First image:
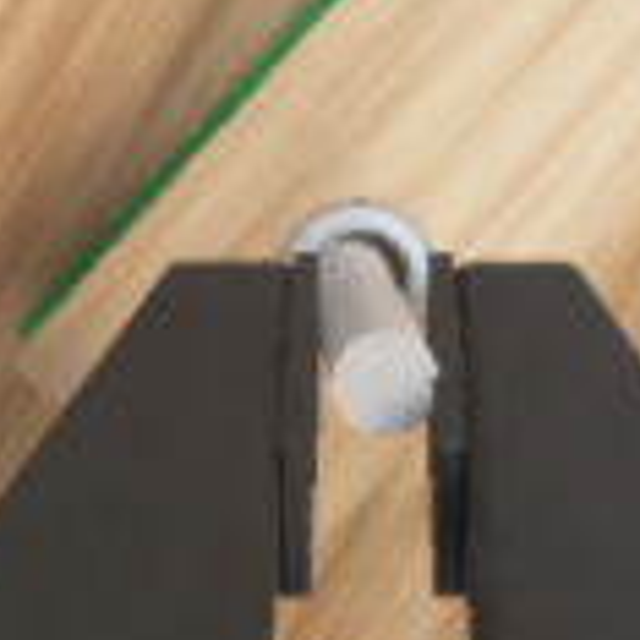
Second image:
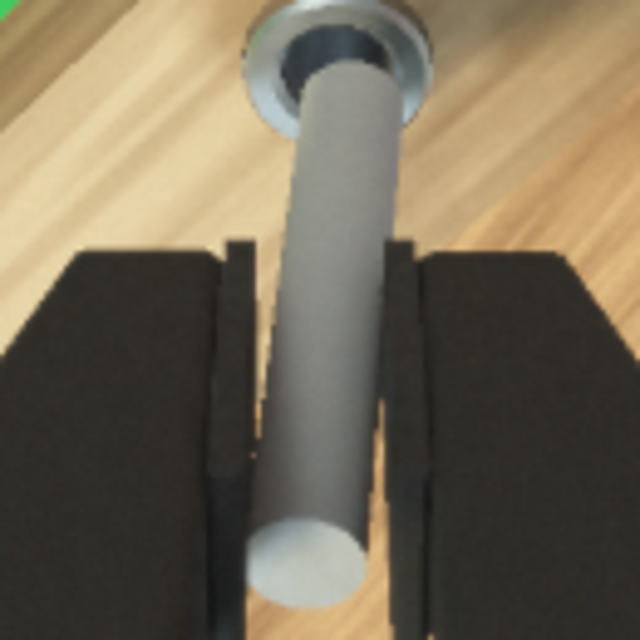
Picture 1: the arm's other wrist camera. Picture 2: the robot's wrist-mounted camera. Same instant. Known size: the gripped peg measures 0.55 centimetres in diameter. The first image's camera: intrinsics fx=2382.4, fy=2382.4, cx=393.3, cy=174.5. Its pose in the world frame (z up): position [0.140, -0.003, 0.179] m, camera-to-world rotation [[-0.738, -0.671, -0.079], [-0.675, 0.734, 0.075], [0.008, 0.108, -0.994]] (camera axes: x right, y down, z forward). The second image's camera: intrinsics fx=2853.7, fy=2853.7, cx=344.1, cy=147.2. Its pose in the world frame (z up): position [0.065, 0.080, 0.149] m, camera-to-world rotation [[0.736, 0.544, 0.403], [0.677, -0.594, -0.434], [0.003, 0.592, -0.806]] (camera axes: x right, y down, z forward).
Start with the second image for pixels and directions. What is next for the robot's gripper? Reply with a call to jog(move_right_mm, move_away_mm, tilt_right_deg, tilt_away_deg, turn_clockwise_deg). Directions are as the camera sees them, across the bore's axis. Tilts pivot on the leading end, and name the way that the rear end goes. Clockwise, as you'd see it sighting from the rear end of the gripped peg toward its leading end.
jog(-0.8, -0.1, 4, 0, 0)
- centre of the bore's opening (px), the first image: (360, 279)
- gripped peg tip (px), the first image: (347, 283)
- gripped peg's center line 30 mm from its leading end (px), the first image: (379, 368)
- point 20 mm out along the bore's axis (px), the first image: (357, 331)
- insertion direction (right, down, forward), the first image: [-0.01, -0.11, 0.99]
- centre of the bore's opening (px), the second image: (337, 78)
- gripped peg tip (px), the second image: (352, 103)
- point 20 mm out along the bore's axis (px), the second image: (337, 316)
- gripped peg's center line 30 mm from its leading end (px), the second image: (311, 494)
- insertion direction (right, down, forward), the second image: [0.00, -0.59, 0.81]
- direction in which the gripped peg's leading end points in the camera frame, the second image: [0.06, -0.59, 0.80]
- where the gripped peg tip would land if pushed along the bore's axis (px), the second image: (352, 79)
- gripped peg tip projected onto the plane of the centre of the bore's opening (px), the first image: (347, 278)
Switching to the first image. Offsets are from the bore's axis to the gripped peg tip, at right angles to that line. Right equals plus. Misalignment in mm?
-0.8 mm
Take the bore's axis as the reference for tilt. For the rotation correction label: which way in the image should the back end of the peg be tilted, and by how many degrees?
Left, 4°
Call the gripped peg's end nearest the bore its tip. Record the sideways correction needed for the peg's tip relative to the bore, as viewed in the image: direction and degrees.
Right, 4°
